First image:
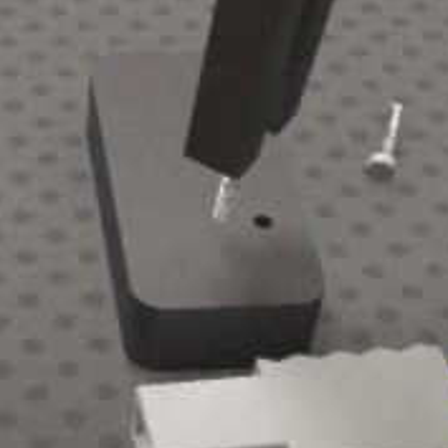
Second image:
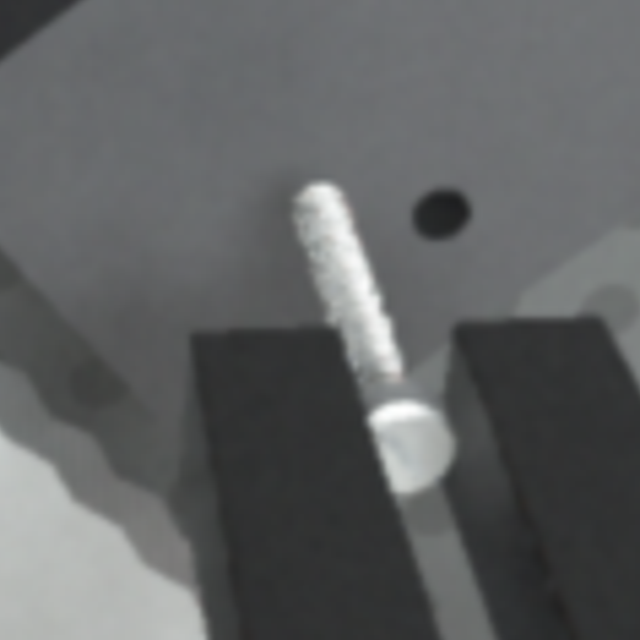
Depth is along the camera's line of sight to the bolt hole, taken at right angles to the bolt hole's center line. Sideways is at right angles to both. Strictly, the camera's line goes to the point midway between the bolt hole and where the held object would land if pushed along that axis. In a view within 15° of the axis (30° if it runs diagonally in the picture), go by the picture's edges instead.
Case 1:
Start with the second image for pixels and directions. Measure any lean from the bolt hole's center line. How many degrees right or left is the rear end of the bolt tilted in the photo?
4° left.
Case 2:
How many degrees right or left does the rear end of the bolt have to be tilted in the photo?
4° right.
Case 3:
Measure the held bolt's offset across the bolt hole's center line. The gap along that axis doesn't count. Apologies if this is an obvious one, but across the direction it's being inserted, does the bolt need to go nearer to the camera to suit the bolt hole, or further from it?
further
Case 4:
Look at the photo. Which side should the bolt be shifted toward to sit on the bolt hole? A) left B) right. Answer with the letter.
B
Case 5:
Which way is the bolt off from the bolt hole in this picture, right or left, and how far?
Left, 6.0 mm
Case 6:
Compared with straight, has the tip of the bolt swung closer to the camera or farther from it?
closer
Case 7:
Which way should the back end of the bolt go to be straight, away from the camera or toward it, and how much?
Toward the camera, 4 degrees.
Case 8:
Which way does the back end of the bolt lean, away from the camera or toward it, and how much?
Away from the camera, 4 degrees.
